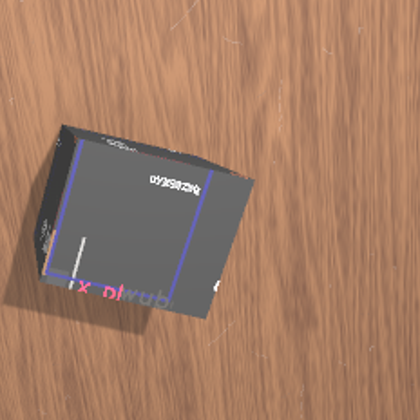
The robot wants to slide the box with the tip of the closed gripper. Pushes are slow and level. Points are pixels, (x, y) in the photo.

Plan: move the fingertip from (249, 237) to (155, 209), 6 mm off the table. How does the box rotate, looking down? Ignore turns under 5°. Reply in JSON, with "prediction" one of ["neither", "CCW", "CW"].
{"prediction": "neither"}

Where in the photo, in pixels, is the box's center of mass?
(126, 212)

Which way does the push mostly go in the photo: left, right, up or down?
left
